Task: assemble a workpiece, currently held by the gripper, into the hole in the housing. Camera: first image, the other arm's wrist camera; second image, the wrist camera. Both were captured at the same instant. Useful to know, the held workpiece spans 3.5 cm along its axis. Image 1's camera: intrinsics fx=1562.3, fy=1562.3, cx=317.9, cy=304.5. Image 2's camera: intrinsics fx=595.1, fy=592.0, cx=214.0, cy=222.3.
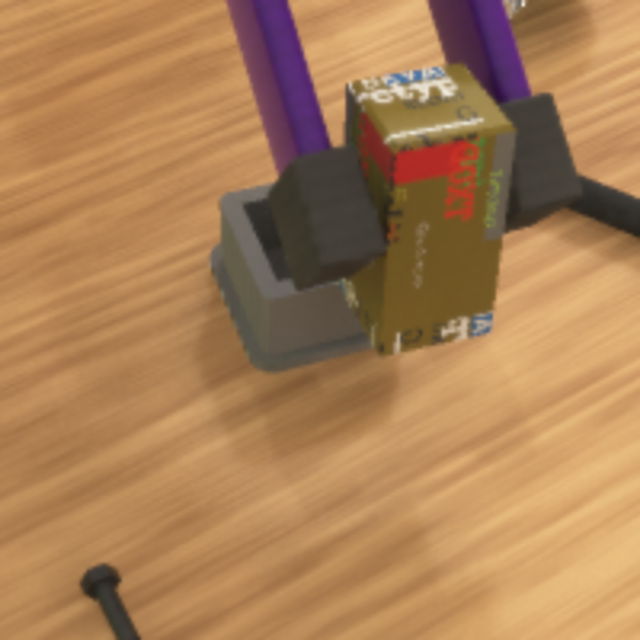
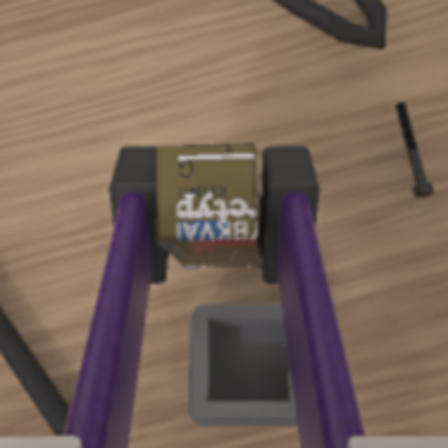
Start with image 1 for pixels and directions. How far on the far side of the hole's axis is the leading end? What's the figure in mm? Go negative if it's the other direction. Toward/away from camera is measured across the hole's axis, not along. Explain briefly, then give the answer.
Leading end at (413, 311), hole at (314, 229)
Gap along the axis ≈ 7.3 mm
Pushed straight in, it lands at (409, 345)
Its miss has a component of 111.1 px toward the camera
Scale that way ≈ 4.77 px/mm
Offset = 111.1 / 4.77 = 23.3 mm
Answer: -23.3
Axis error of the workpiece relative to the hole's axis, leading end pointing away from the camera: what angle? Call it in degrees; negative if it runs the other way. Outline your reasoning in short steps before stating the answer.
If it were straight, the workpiece would be seen about 43° from end-on
It's seen about 50° from end-on
Its back end leans 50 - 43 = 7° away from the camera, so its leading end points toward the camera
Answer: -7
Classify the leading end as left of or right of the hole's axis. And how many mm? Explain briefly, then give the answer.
Leading end at (413, 311), hole at (314, 229)
Gap along the axis ≈ 7.3 mm
Pushed straight in, it lands at (409, 345)
Its miss has a component of 101.8 px right
Scale that way ≈ 6.63 px/mm
Offset = 101.8 / 6.63 = 15.4 mm
Answer: 15.4 mm right
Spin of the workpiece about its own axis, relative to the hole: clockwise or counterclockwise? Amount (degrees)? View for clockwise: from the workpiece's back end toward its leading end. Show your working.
Across its leading end, its midline runs from (362, 322) to (462, 301)
Matched to the hole, that would run from (362, 322) to (462, 301)
So it's rolled about 0°
Answer: 0 degrees
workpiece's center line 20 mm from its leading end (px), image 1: (422, 197)
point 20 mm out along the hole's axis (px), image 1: (316, 131)
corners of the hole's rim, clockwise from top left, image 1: (241, 203), (348, 179), (389, 255), (277, 281)
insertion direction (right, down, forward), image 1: [-0.02, 0.68, 0.73]
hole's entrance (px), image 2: (247, 359)
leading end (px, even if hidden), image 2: (222, 231)
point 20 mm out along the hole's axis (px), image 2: (248, 348)
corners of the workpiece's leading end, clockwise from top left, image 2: (189, 199), (256, 197), (257, 264), (188, 265)
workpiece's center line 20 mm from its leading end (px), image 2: (214, 211)
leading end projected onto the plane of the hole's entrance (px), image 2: (224, 240)
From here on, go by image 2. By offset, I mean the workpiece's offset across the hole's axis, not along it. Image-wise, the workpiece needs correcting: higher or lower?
Lower
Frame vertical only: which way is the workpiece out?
Toward the top
